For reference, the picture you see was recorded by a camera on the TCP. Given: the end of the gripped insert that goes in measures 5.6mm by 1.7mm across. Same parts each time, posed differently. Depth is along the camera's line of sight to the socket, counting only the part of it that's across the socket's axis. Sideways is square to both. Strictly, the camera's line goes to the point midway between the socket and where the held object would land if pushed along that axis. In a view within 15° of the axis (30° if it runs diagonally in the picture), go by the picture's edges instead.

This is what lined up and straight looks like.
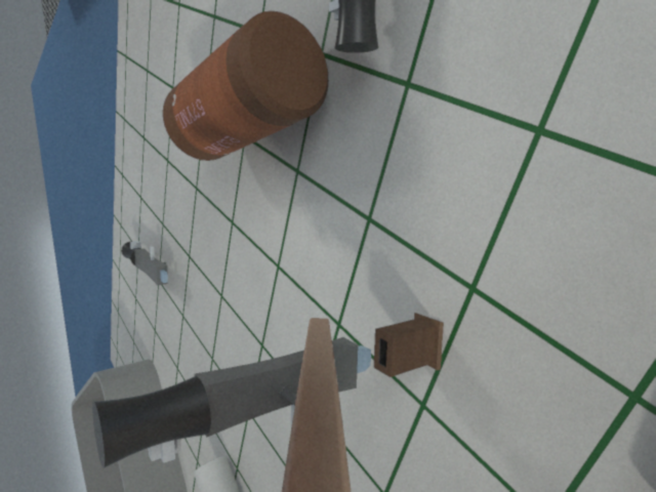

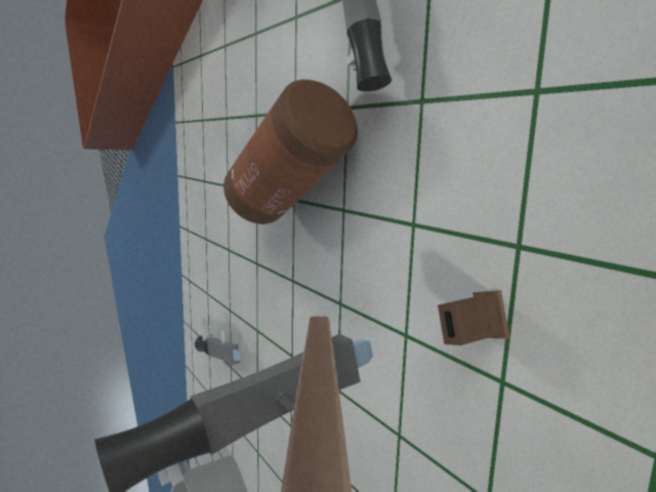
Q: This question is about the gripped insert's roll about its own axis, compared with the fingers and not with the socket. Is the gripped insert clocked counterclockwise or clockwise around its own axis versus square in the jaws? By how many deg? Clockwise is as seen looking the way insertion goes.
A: Counterclockwise, 5°
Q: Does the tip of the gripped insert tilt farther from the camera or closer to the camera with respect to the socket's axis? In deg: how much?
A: Closer, 4°
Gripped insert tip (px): [370, 348]

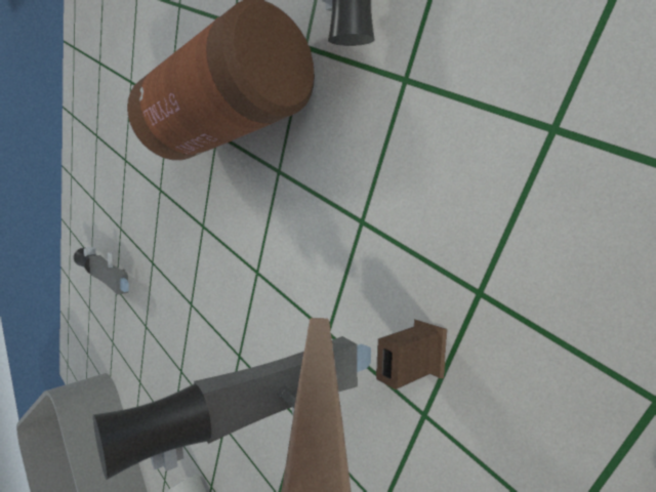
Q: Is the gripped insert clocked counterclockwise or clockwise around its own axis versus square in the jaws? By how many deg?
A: 0°
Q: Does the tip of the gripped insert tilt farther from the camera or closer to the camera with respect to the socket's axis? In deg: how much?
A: Closer, 7°
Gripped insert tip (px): [369, 354]

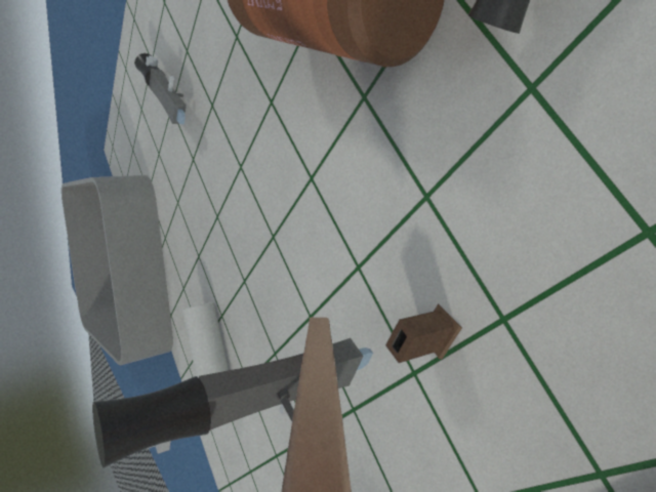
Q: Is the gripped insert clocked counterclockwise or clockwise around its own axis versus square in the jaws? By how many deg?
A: Clockwise, 27°
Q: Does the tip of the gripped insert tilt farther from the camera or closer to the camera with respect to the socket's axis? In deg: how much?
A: 0°
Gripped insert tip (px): [369, 356]

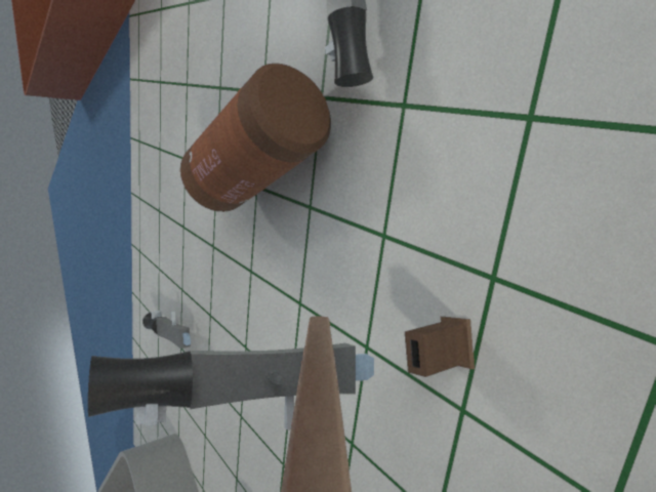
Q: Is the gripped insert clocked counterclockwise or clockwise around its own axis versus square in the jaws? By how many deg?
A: Counterclockwise, 15°
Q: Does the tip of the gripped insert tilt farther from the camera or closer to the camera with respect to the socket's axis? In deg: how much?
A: Closer, 8°
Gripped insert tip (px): [372, 366]

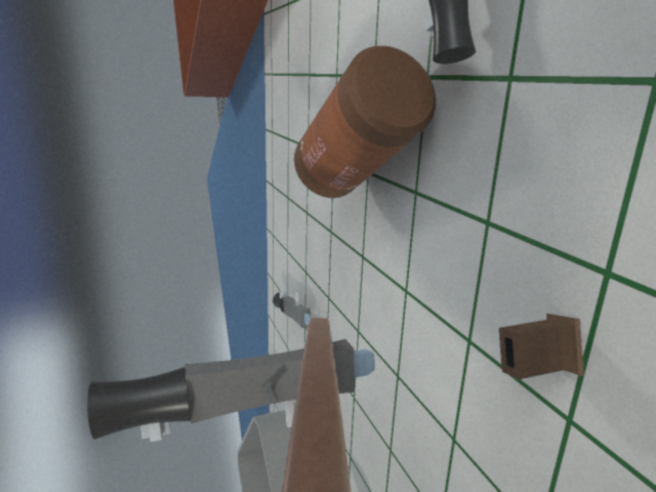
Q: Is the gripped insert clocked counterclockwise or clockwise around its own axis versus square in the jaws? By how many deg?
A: 0°
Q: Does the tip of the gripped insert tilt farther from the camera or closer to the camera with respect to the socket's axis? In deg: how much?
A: 0°
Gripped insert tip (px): [373, 360]

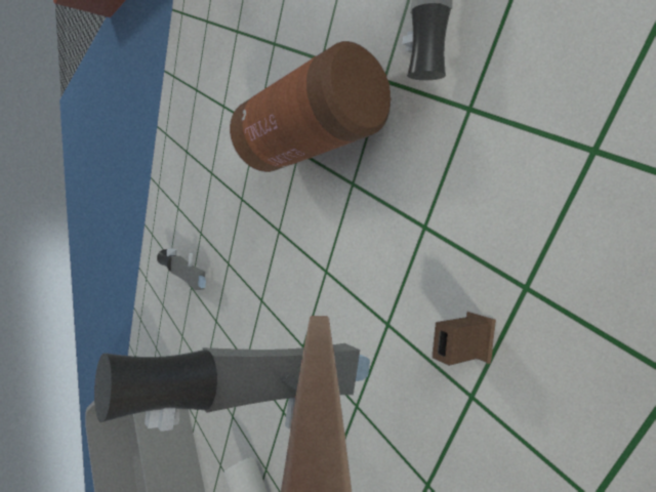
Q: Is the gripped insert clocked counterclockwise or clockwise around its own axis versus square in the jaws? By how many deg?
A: Counterclockwise, 4°
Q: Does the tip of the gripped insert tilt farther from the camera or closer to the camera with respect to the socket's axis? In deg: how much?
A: Farther, 5°
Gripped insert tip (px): [367, 367]

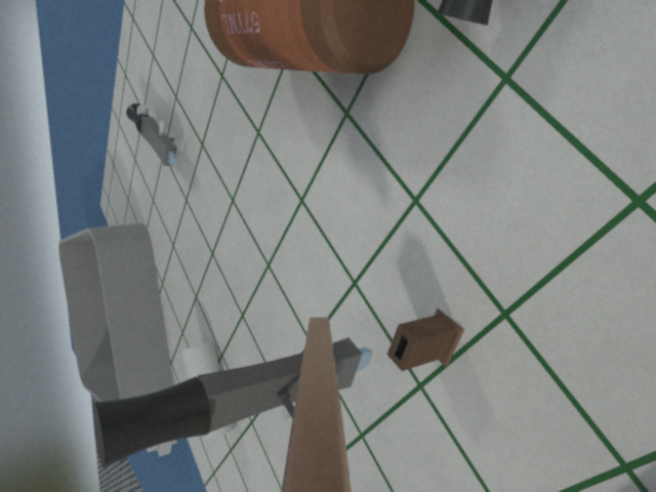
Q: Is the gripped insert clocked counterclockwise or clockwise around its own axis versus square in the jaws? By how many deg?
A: Clockwise, 21°
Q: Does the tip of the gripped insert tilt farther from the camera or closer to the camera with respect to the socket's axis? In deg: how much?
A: 0°
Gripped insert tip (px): [369, 356]
